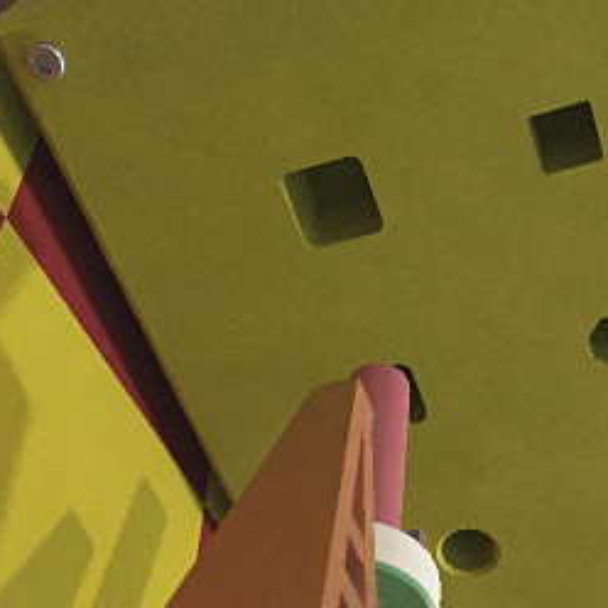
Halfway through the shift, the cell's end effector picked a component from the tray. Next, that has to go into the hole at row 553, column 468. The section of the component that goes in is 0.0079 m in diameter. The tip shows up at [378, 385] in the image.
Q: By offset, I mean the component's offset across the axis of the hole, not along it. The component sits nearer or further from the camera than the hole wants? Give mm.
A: Nearer, 35.8 mm.
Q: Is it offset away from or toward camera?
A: Toward
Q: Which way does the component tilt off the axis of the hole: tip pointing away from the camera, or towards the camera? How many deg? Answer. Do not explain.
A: towards, 1.0°
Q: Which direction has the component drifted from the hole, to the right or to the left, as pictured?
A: It has drifted to the left.
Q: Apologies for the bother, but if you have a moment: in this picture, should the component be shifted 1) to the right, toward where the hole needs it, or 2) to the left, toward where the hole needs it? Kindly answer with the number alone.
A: 1
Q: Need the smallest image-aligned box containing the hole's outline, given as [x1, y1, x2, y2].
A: [441, 532, 495, 573]
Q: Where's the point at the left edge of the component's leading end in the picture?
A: [354, 384]
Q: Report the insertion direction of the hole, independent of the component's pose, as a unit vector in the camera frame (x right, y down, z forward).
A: [0.00, -0.53, 0.85]
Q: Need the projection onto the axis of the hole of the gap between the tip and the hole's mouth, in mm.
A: 10.8 mm
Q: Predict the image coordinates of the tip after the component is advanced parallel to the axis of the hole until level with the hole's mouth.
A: [384, 342]
